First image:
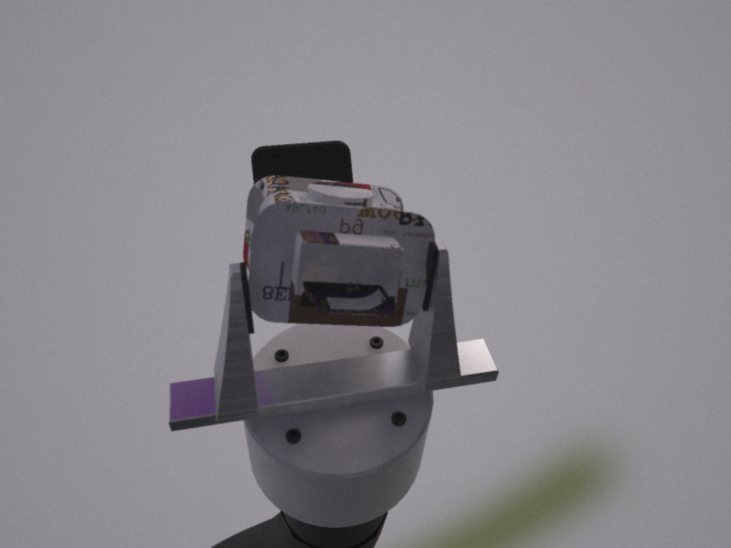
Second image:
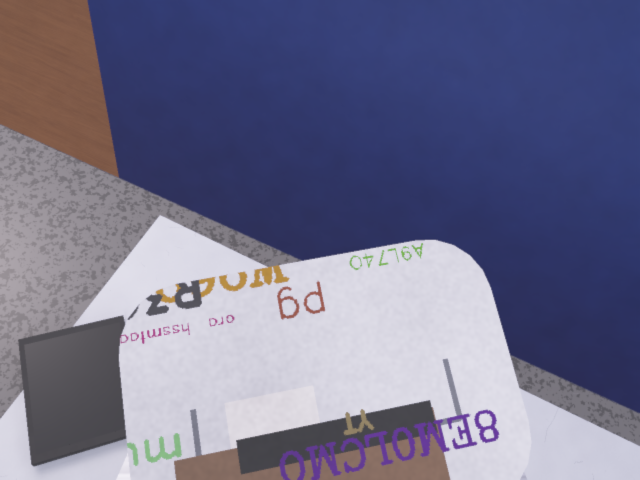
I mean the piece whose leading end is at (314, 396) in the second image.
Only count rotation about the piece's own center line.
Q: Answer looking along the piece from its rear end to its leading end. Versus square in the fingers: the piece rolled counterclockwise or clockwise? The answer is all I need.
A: counterclockwise
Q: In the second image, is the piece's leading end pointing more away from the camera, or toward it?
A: away
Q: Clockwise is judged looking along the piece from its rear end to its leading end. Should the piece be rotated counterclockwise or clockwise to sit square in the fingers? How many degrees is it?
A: clockwise, 11 degrees
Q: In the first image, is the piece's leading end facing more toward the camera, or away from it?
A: toward
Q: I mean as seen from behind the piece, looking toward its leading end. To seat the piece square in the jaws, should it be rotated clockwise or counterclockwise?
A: clockwise
